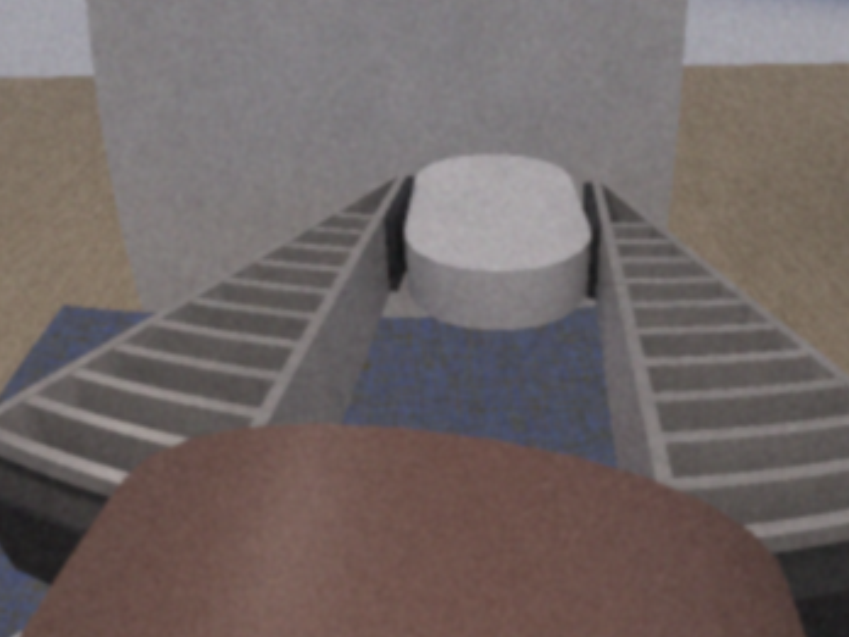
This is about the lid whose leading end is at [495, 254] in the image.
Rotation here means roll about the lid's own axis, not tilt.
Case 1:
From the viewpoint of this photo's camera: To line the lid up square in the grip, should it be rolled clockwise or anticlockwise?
clockwise
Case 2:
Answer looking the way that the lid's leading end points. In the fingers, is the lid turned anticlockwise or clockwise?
anticlockwise
